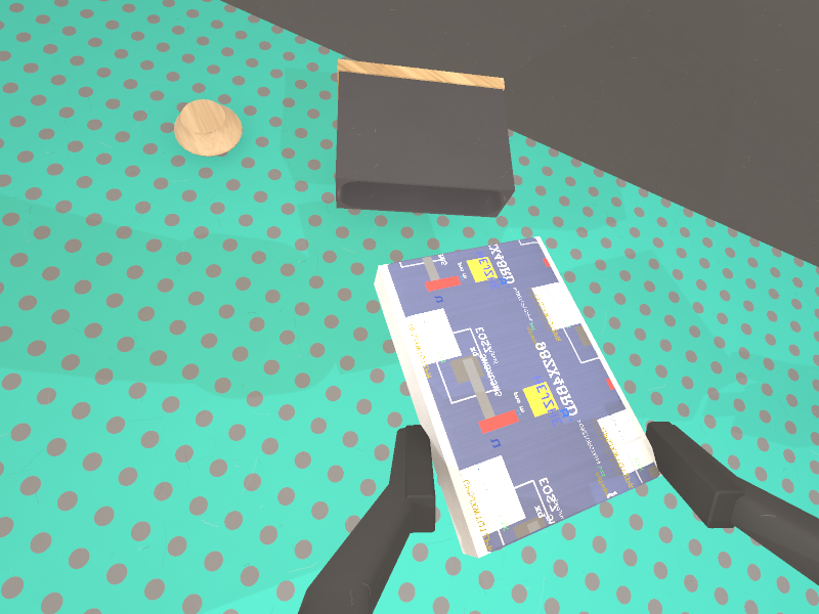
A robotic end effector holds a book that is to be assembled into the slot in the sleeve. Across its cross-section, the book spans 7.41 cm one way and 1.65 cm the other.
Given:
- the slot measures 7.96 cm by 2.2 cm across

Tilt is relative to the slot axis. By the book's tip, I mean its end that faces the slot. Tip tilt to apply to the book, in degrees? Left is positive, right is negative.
-17°
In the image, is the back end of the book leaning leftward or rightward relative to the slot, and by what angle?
Rightward, 17°
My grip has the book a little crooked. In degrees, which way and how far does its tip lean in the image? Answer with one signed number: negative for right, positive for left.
17°
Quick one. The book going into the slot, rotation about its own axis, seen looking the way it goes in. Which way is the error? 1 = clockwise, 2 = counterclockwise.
1
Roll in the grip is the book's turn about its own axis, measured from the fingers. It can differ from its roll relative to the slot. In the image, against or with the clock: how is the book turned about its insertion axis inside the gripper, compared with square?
with the clock
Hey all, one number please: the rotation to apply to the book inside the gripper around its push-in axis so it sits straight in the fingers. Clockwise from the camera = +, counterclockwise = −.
-12°
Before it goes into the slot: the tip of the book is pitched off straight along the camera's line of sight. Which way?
Away from the lens
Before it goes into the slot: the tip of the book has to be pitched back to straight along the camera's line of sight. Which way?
Toward the lens
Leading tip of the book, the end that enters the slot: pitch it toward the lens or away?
Toward the lens
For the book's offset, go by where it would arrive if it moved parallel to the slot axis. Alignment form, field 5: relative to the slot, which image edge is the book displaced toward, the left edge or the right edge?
Right edge
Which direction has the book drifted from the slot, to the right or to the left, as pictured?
It has drifted to the right.
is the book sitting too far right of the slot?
yes
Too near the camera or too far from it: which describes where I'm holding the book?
Too near the camera.
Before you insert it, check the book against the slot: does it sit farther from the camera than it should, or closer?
Closer
